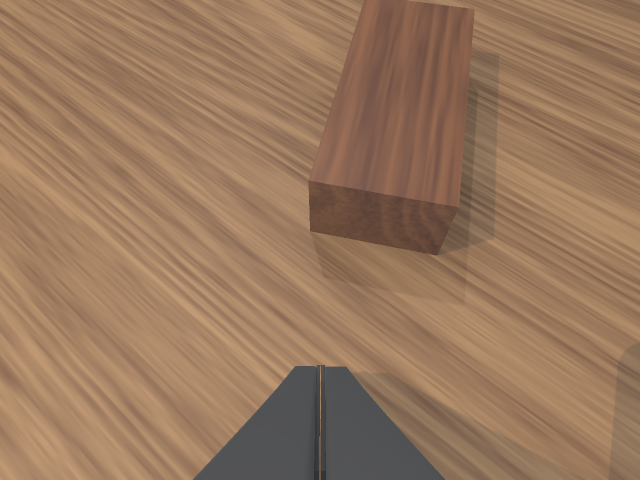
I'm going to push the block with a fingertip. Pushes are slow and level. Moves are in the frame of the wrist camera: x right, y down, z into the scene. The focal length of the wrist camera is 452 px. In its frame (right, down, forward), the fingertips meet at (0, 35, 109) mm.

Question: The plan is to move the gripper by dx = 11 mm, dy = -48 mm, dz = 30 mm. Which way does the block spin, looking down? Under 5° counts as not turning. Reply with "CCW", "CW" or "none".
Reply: none

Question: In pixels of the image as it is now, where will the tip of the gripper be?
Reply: (356, 198)

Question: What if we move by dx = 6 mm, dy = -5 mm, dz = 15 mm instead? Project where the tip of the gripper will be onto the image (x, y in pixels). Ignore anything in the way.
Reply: (343, 349)
